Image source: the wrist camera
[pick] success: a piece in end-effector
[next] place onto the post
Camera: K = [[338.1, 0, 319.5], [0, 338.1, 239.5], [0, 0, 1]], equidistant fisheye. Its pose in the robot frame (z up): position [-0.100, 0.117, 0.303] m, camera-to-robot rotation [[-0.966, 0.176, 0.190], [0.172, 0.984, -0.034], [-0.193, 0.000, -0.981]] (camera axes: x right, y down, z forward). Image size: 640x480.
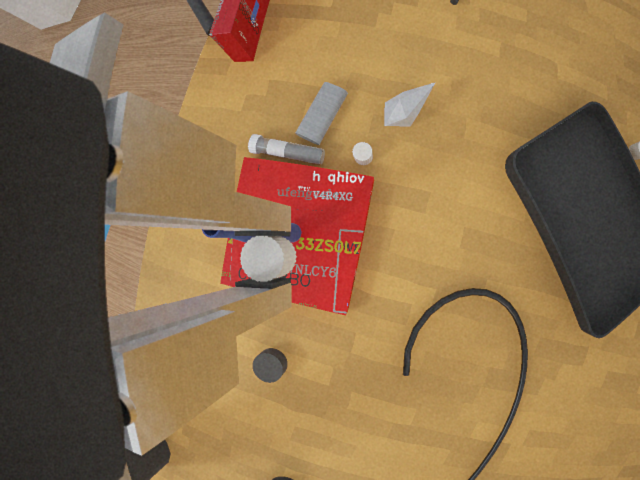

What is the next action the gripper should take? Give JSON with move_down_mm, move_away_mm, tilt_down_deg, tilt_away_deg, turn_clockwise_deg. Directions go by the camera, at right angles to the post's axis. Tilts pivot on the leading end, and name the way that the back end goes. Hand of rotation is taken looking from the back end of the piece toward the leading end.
{"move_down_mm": -13.3, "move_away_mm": 36.8, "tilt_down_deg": 0, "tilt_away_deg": 1, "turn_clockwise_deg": 0}
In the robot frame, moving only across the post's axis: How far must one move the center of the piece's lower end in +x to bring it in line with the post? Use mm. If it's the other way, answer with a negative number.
34
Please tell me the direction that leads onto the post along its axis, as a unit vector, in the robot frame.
[0.00, 0.00, -1.00]
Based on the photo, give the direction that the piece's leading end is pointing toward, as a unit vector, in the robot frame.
[0.02, 0.00, -1.00]
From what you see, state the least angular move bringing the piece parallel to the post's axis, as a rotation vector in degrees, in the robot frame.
[0, 1, 0]
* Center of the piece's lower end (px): (276, 256)
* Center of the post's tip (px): (210, 226)
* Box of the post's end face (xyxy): [201, 215, 220, 237]
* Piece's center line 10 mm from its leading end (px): (268, 257)
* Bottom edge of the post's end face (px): (210, 237)
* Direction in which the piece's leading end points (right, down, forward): [0.18, 0.00, 0.98]
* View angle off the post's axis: 30 degrees
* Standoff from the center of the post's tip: 10 mm
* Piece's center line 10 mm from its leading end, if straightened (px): (268, 257)
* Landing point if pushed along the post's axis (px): (283, 255)
